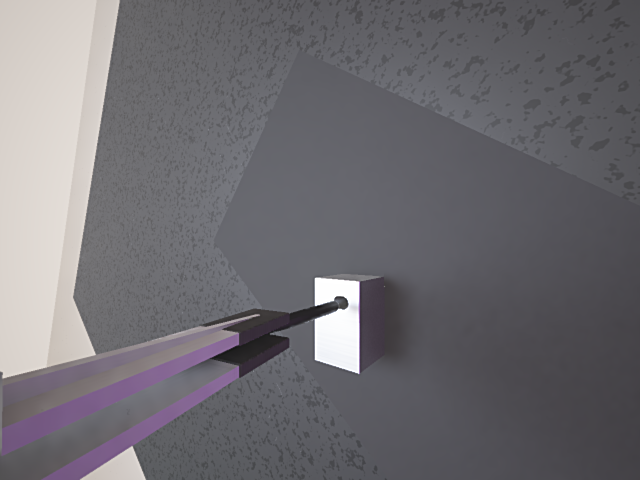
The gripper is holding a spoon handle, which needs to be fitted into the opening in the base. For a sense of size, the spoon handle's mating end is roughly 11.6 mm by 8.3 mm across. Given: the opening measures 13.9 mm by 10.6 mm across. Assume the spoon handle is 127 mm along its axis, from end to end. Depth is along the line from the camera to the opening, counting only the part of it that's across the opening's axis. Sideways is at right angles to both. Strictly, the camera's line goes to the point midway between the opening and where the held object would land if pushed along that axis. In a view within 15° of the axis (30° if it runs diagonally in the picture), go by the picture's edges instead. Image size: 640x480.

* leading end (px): (335, 305)
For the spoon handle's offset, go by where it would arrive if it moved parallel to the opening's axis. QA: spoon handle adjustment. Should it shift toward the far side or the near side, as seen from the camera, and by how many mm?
Far side, 2.7 mm
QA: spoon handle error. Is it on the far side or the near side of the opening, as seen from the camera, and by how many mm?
Near side, 2.7 mm
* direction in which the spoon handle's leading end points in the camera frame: [0.68, -0.04, 0.74]
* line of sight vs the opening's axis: 33.8°
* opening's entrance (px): (340, 302)
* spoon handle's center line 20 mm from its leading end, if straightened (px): (319, 310)
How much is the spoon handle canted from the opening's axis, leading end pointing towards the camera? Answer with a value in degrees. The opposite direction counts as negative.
5.7
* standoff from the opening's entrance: 11.7 mm
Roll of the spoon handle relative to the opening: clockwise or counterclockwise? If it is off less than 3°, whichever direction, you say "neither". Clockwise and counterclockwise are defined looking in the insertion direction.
counterclockwise
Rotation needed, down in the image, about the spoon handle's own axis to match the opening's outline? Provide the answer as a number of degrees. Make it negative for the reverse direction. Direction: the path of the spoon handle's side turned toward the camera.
26.2
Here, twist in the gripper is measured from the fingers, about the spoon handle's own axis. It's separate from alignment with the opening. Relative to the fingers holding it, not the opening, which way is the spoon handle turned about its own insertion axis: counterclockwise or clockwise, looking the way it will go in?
Counterclockwise
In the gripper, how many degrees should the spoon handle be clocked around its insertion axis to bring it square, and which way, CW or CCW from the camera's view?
26.0° CW
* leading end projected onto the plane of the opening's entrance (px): (344, 303)
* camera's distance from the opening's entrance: 21.6 cm
